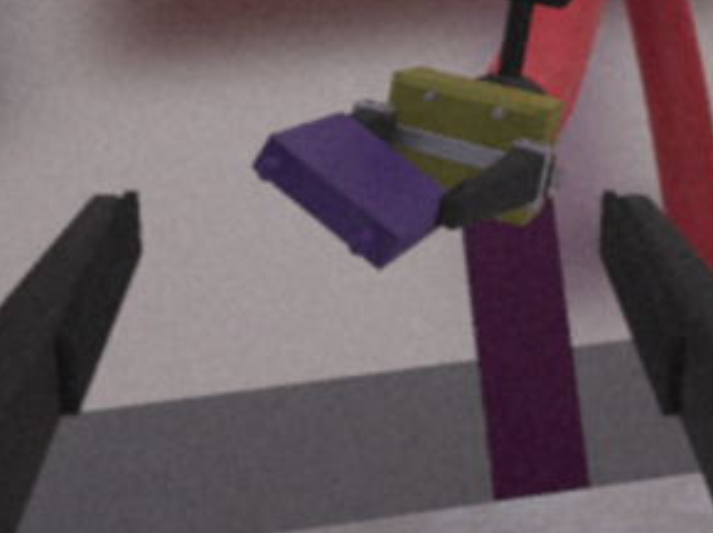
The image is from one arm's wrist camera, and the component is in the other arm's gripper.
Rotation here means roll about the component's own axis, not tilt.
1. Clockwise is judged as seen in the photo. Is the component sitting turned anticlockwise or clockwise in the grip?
Clockwise
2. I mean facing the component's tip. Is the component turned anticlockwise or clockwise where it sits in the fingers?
Clockwise
